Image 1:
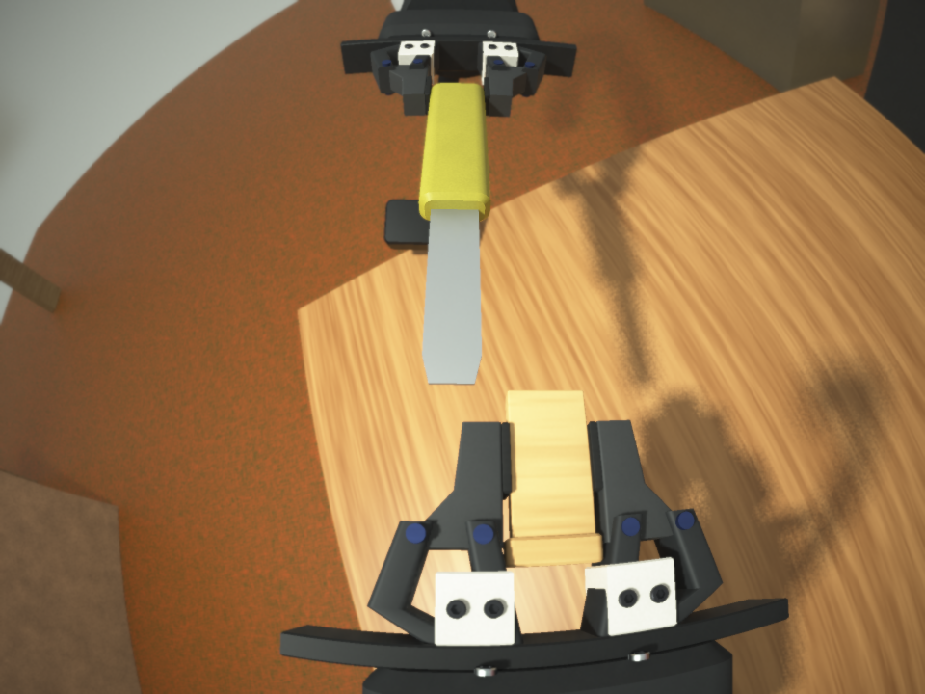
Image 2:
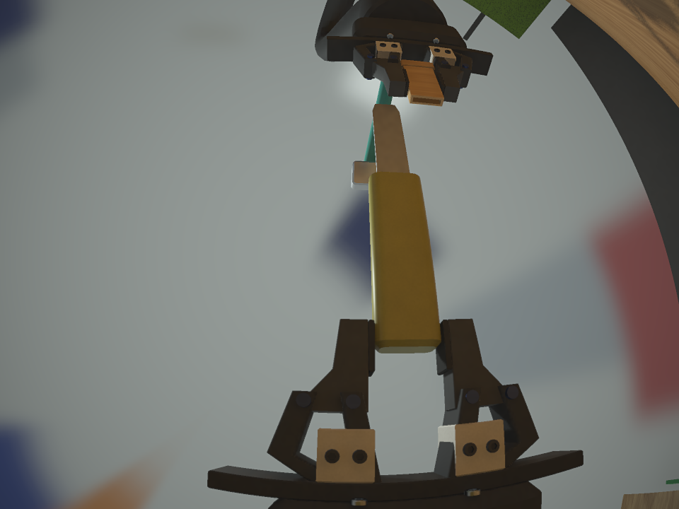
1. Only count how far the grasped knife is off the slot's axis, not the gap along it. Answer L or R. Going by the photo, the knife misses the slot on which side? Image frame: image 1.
L

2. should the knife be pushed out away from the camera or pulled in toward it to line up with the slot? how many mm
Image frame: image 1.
pushed out away from the camera, 7.5 mm

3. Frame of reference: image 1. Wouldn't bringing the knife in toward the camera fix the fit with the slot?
No
